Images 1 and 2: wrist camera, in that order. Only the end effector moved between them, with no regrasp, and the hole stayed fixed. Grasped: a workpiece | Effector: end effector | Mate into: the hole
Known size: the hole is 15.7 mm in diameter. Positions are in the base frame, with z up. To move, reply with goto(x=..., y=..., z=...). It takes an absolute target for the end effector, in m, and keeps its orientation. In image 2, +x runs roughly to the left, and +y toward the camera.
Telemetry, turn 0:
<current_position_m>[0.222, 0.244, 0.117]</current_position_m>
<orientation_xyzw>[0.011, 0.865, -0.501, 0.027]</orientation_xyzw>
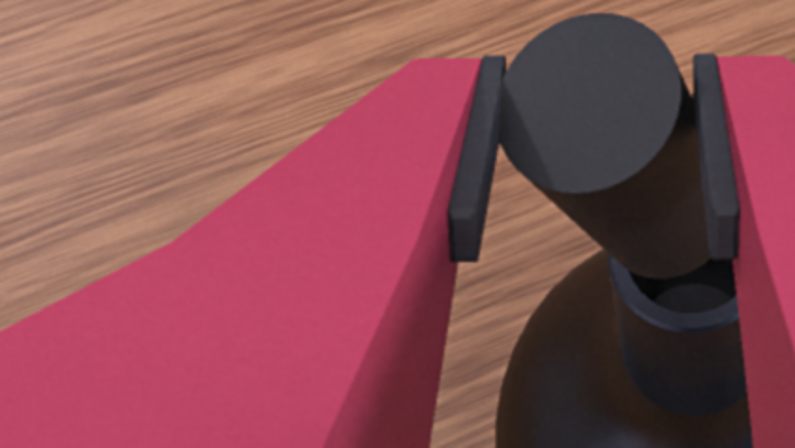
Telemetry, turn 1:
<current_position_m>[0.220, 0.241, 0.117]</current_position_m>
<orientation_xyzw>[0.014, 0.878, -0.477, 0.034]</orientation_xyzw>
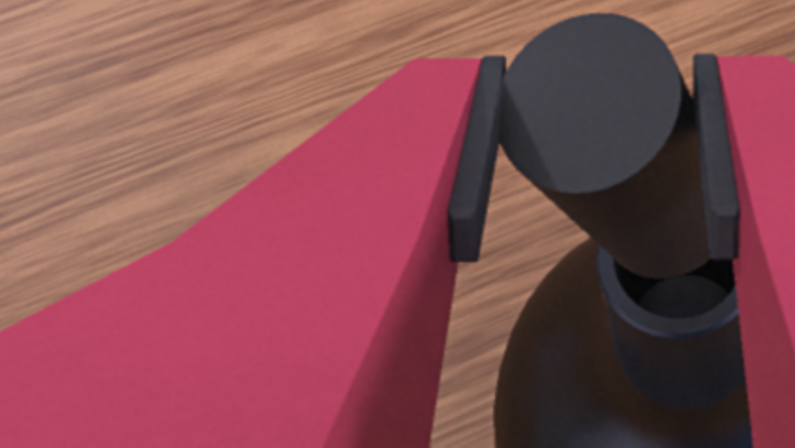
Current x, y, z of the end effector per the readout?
[0.220, 0.241, 0.117]
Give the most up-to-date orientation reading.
[0.014, 0.878, -0.477, 0.034]
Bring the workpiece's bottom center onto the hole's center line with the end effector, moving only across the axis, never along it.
goto(x=0.220, y=0.237, z=0.117)
